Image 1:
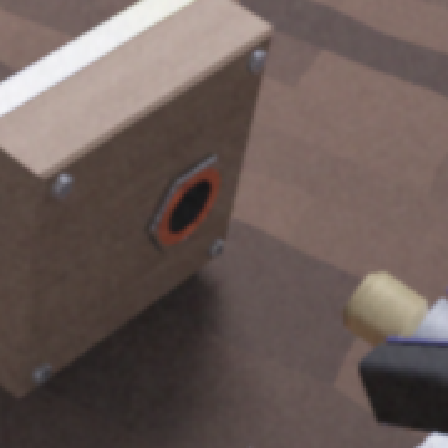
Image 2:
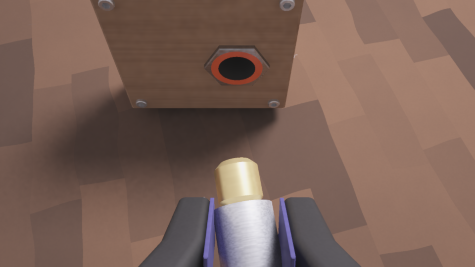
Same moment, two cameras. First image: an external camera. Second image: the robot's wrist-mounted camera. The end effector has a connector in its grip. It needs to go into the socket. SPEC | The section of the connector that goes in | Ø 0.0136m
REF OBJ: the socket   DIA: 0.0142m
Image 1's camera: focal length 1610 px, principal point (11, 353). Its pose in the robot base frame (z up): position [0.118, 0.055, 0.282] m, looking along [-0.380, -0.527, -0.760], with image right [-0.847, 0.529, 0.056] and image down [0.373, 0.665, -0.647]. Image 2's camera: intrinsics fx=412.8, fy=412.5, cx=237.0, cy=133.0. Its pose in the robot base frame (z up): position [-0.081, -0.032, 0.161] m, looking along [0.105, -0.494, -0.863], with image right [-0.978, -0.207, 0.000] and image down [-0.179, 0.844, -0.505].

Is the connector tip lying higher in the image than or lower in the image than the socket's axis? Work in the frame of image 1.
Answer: higher

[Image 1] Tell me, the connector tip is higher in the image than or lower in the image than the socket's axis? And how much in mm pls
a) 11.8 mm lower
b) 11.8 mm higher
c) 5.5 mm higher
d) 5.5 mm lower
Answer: c

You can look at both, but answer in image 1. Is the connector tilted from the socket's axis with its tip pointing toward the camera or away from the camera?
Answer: toward

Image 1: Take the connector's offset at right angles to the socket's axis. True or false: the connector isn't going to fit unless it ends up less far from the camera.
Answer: False
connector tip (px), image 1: (356, 293)
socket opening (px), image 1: (189, 206)
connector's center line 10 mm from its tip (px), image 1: (397, 322)
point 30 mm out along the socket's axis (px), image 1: (295, 283)
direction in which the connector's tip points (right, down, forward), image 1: [-0.78, -0.59, 0.21]
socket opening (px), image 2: (236, 68)
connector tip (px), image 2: (234, 162)
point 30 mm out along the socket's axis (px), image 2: (236, 136)
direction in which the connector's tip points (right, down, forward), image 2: [-0.16, -0.93, 0.34]
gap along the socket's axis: 44.3 mm
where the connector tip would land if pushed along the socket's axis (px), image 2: (235, 53)
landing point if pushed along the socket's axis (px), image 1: (193, 178)
